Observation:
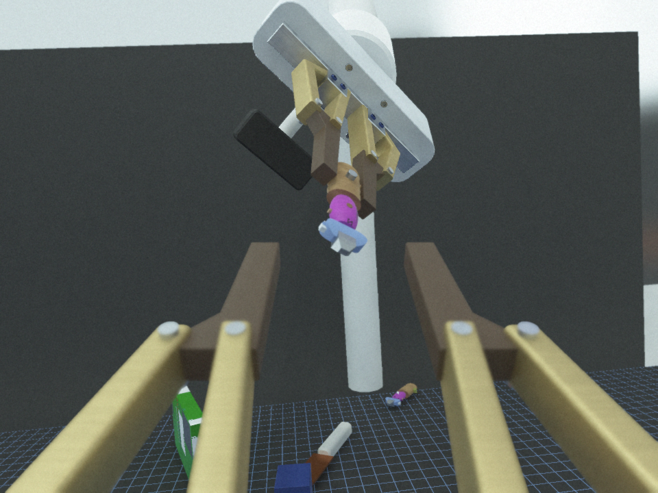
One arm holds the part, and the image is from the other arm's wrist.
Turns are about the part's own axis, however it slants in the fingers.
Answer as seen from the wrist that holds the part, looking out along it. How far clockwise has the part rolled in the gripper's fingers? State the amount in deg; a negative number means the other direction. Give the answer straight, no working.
14
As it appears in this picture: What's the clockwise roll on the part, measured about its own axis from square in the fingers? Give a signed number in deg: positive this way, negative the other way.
-14
